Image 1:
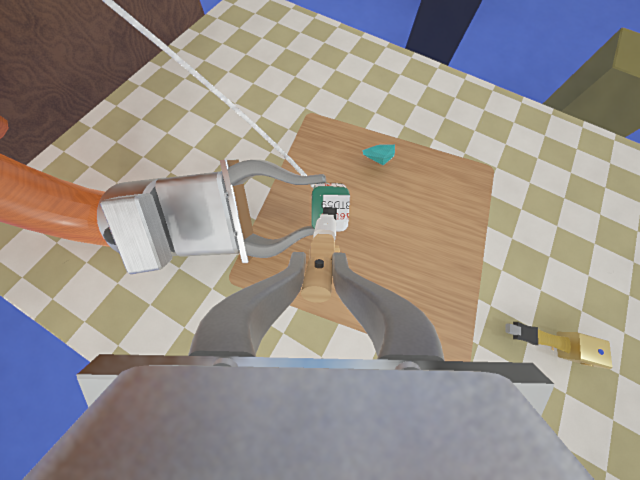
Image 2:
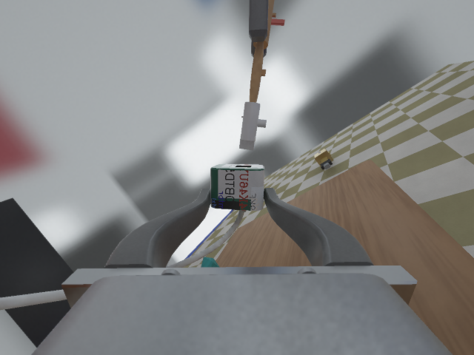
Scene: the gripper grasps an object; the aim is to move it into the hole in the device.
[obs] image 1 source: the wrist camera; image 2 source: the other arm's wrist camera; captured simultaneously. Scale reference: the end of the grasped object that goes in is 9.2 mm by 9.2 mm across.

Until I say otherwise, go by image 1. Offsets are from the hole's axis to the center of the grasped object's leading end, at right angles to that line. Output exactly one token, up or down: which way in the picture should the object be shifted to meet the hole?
up
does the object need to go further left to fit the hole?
no
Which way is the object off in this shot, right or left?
It's off to the left.
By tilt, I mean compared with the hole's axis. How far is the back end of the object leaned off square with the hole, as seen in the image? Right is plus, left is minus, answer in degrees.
-4°
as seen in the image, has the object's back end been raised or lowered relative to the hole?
it's been lowered.
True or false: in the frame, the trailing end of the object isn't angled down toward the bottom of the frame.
False
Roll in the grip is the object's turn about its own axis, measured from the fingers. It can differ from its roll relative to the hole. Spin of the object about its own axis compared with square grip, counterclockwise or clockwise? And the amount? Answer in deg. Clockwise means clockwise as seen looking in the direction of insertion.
0°
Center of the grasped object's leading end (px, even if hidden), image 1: (326, 220)
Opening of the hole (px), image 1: (329, 213)
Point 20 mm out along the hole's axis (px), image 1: (330, 220)
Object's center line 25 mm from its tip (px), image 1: (324, 234)
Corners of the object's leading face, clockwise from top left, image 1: (320, 214), (333, 215), (332, 226), (320, 225)
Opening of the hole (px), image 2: (243, 166)
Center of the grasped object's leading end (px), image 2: (246, 148)
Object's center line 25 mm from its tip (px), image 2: (252, 108)
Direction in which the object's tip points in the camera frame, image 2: [-0.12, 0.96, 0.26]
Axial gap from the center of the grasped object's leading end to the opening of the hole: 11.8 mm
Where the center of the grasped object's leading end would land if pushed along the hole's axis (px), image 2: (246, 166)
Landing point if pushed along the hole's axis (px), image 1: (326, 216)
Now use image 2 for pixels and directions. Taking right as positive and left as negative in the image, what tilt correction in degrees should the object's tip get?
7°
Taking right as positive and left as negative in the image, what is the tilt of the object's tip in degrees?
-7°
